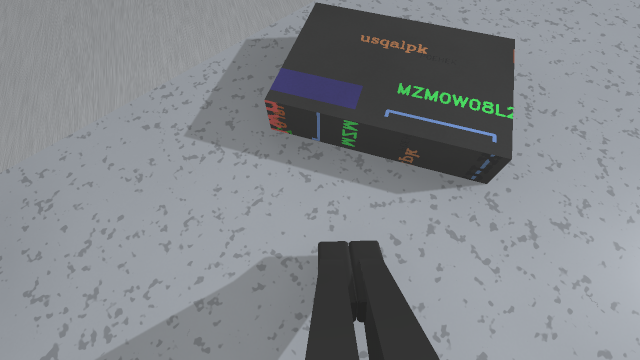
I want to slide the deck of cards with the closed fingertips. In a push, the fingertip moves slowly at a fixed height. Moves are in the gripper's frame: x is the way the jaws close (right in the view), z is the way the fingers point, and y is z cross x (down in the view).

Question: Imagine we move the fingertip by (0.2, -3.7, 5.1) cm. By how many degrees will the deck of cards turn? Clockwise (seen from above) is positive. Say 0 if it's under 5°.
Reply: 12
